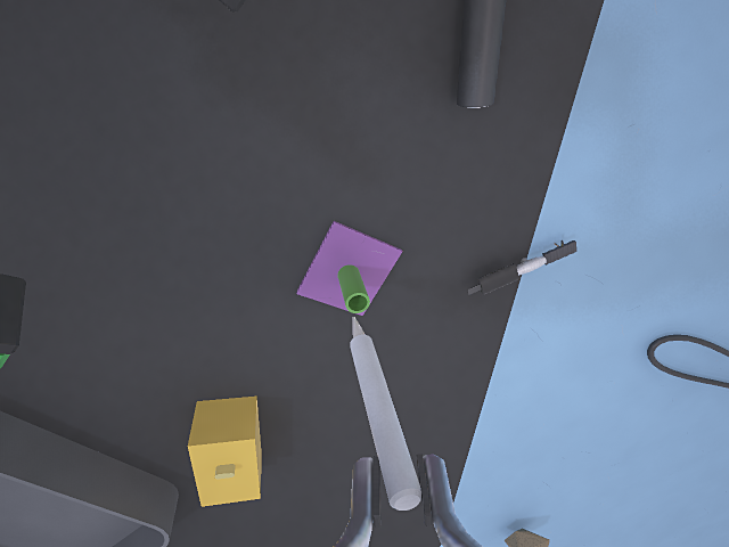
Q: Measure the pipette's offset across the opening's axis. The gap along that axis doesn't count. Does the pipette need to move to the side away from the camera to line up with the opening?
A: No
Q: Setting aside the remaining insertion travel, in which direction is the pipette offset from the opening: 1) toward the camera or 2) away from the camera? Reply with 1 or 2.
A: 2
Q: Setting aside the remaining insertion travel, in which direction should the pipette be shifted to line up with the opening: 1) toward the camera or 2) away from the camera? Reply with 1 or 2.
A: 1
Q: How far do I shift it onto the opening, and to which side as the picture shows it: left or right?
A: 3.5 mm to the right
